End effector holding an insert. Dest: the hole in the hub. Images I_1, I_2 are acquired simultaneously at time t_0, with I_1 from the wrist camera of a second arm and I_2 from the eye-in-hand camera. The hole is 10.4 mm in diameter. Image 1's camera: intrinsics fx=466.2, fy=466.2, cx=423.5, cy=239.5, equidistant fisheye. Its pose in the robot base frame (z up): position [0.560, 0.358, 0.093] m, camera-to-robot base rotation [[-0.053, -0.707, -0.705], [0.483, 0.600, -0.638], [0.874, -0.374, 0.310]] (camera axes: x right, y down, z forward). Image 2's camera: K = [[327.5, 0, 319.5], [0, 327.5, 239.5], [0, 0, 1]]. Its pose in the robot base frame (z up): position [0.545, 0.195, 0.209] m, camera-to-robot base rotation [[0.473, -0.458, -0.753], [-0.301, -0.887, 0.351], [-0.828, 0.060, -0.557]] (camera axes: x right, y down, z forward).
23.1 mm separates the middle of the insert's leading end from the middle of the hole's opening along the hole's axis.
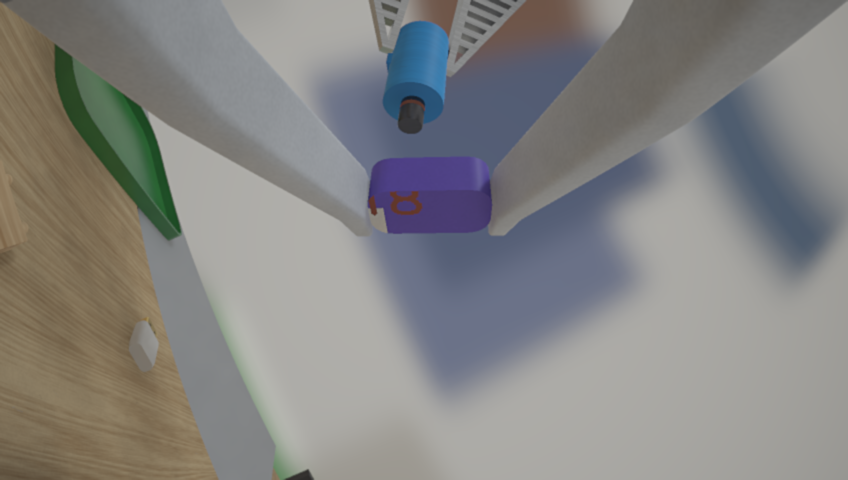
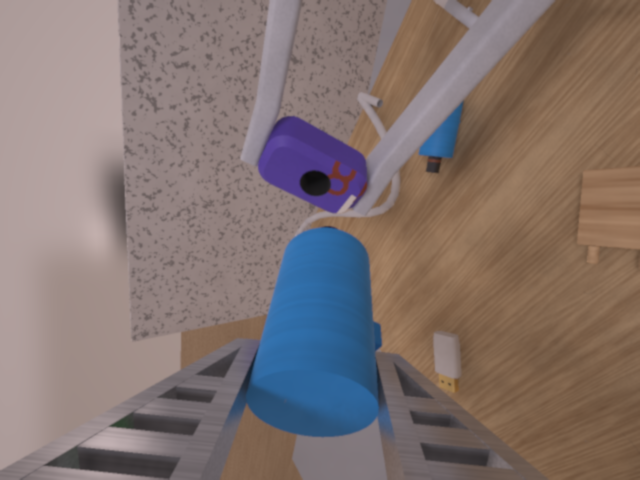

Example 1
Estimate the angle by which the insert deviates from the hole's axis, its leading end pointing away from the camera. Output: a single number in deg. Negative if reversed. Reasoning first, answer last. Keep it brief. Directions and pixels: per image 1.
Leading end at (409, 126)
30 mm back along its center line: (417, 70)
If it were straight, that would be at (412, 78)
The difference has a component of 8.4 px nearer to the camera
At about 2.04 px/mm, that's 8.4 / 2.04 = 4.1 mm
Its tail end leans asin(4.1 / 30) = 8° that way, so its leading end points further from the camera
=> 8
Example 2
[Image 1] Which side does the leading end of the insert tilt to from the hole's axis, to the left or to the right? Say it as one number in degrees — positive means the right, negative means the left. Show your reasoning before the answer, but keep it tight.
Leading end at (409, 126)
30 mm back along its center line: (417, 70)
If it were straight, that would be at (412, 78)
The difference has a component of 4.8 px to the right
At about 2.51 px/mm, that's 4.8 / 2.51 = 1.9 mm
Its tail end leans asin(1.9 / 30) = 4° that way, so its leading end points to the left
=> -4
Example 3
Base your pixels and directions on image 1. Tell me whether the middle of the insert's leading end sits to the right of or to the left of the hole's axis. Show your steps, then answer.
Leading end at (409, 126), hole at (427, 174)
Gap along the axis ≈ 23.1 mm
Pushed straight in, it lands at (407, 172)
Its miss has a component of 19.8 px to the left
Scale that way ≈ 3.12 px/mm
Offset = 19.8 / 3.12 = 6.3 mm
=> Left
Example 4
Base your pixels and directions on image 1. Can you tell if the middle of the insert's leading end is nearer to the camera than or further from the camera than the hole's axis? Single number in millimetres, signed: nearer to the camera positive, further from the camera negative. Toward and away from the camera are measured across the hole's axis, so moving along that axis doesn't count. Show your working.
Image 1: leading end at (409, 126), hole at (427, 174)
Image 2: leading end at (328, 238), hole at (315, 183)
Let g be the gap along the axis, d the offset away from image 1's camera, and s the offset to the right in image 1
s ≈ -6.4 mm
In image 1 it looks 17.1 mm out along the axis: 0.72 g - 0.69 d - 0.02 s = 17.1
In image 2 it looks 14.8 mm out along the axis: 0.59 g + 0.77 d - 0.23 s = 14.8
Solving: g = 23.2 mm, d = -0.4 mm
=> 0.4
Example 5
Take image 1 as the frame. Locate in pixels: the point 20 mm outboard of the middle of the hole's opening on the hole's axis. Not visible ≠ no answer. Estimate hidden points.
(427, 133)
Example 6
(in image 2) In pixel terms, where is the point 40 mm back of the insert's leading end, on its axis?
(316, 360)
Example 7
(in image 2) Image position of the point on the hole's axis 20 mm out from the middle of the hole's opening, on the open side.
(309, 224)
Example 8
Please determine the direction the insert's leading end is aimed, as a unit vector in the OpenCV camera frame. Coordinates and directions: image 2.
[0.08, -0.60, 0.80]
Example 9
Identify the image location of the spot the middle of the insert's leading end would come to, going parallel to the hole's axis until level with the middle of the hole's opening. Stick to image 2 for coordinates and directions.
(332, 190)
